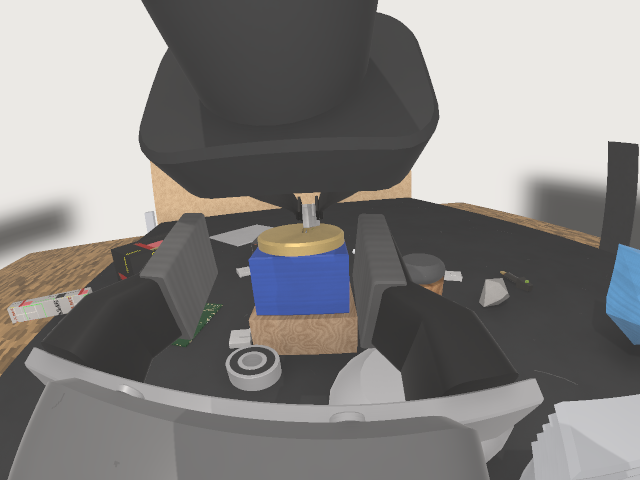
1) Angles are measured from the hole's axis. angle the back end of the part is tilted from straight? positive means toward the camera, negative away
-9°
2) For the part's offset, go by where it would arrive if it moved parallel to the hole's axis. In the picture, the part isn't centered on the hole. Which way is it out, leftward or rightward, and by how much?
Rightward, 5 mm
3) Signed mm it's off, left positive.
-5 mm
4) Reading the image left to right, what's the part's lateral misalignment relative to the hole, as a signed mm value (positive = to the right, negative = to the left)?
+5 mm
